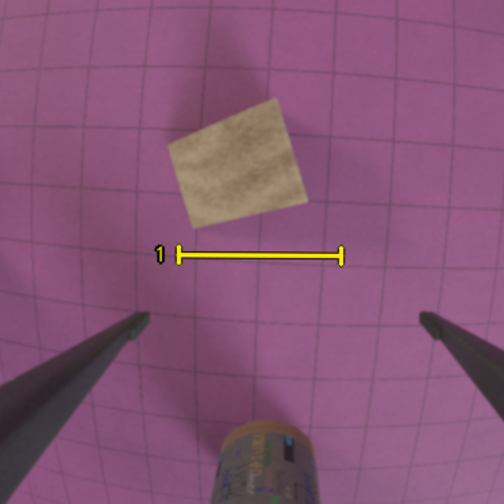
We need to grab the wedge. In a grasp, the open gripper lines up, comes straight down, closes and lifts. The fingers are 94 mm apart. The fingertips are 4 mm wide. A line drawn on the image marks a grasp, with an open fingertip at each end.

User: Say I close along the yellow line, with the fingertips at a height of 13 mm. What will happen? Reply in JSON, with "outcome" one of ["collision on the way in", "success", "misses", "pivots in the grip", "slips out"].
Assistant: {"outcome": "misses"}
